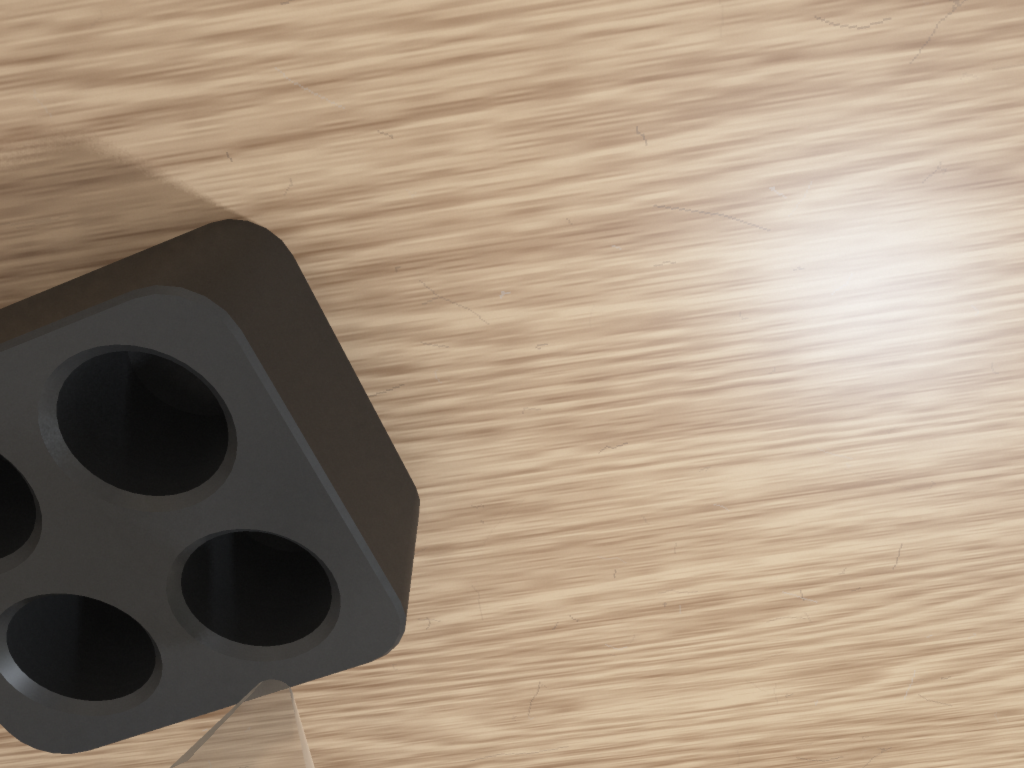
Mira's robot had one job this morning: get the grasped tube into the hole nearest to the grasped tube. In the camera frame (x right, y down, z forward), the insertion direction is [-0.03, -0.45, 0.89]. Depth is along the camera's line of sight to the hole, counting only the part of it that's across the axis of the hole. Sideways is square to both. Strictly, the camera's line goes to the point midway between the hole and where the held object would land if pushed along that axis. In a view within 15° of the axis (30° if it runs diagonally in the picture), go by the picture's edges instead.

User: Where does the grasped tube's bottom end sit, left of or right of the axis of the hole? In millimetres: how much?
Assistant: 8.7 mm right
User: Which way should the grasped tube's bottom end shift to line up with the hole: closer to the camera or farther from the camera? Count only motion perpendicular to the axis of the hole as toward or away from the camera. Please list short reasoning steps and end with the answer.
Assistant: Tip at (273, 693), hole at (254, 598)
Gap along the axis ≈ 13.2 mm
Pushed straight in, it lands at (289, 639)
Its miss has a component of 31.2 px farther from the camera
Scale that way ≈ 3.96 px/mm
Offset = 31.2 / 3.96 = 7.9 mm
Answer: Closer
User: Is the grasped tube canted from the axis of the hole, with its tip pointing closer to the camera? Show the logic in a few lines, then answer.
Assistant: Tip at (273, 693)
10 mm back along its center line: (260, 739)
If it were straight, that would be at (259, 741)
The difference has a component of 1.7 px closer to the camera
At about 4.14 px/mm, that's 1.7 / 4.14 = 0.4 mm
Its rear end leans asin(0.4 / 10) = 2° that way, so its tip points farther from the camera
Answer: No
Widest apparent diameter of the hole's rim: 154 px
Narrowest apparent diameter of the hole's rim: 114 px
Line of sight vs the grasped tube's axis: 47°
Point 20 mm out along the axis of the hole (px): (223, 681)
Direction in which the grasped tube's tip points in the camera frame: [-0.05, -0.41, 0.91]
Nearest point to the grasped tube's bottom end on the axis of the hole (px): (234, 651)
